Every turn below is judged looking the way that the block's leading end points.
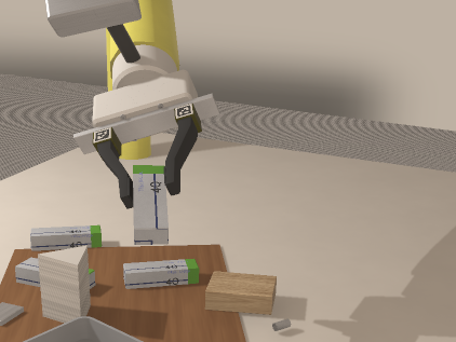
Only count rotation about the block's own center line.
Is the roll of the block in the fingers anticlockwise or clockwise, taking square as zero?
Anticlockwise
